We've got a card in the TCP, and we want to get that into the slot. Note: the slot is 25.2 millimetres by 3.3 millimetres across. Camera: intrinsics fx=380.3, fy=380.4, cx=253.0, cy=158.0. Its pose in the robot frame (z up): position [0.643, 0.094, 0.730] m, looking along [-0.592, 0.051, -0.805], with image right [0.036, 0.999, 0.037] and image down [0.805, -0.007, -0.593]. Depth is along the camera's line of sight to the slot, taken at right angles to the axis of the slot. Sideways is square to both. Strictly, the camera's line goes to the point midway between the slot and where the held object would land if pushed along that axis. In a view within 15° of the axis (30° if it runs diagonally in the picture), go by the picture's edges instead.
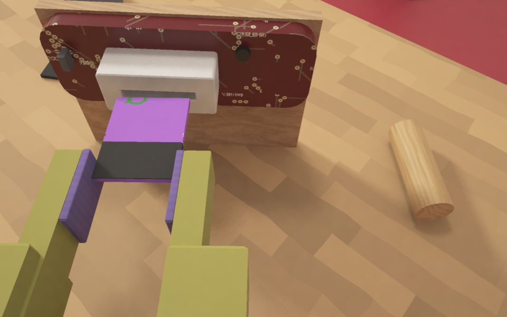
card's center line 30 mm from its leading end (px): (136, 174)
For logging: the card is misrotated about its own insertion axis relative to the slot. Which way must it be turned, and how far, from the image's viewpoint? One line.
clockwise 2 degrees
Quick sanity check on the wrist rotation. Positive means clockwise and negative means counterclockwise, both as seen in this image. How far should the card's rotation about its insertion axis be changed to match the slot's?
2°
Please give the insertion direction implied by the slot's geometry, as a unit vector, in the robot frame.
[-1.00, 0.05, 0.00]
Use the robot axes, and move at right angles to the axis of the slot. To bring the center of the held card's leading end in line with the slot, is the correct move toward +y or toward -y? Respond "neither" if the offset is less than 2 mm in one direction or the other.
neither
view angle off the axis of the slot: 46°
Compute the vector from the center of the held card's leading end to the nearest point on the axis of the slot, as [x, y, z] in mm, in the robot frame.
[0.0, 0.4, -2.4]
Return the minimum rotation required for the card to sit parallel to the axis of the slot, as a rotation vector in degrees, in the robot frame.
[0, 0, 0]
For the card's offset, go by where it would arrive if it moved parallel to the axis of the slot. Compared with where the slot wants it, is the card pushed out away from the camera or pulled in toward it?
Pulled in
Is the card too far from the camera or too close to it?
Too close to the camera, by 2.2 mm.
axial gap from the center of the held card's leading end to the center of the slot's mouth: 4.5 mm
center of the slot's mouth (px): (158, 95)
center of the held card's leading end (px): (154, 99)
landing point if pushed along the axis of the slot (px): (156, 90)
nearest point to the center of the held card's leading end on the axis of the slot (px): (156, 104)
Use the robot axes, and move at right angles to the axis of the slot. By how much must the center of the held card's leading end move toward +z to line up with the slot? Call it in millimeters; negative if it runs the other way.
-2.4
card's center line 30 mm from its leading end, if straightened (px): (136, 174)
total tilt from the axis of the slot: 0°
